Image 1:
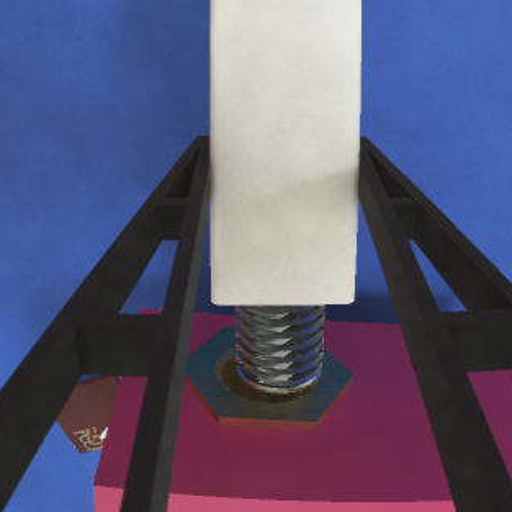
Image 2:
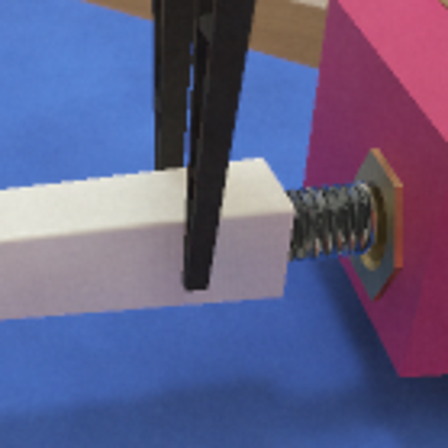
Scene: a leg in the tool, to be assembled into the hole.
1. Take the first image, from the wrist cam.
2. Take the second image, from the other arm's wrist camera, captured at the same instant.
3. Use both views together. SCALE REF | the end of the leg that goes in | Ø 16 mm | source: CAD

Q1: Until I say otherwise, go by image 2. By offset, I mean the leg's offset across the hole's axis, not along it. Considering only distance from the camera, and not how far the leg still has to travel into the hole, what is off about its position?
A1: It is too far from the camera
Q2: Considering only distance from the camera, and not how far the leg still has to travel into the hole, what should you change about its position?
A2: Move it closer to the camera
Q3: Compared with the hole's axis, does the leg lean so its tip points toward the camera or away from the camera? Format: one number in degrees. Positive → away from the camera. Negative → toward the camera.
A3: +4.1
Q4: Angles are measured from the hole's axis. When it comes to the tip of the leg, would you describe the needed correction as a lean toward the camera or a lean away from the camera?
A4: Toward
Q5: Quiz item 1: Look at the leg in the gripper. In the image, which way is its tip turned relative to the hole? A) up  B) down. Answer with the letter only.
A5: A
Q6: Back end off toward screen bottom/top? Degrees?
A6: Toward screen bottom, 2.1°
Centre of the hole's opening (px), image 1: (266, 370)
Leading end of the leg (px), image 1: (279, 369)
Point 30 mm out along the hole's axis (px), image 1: (282, 223)
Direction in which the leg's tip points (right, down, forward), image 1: [0.00, 0.93, 0.36]
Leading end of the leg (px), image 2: (363, 218)
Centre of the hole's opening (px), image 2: (371, 226)
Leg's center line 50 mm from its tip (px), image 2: (137, 241)
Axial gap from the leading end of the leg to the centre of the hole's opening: 1.0 mm
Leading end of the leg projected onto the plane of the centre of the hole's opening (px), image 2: (368, 217)
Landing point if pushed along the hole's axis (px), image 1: (278, 373)
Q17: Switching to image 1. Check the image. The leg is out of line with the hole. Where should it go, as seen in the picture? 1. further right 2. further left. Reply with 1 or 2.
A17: 2
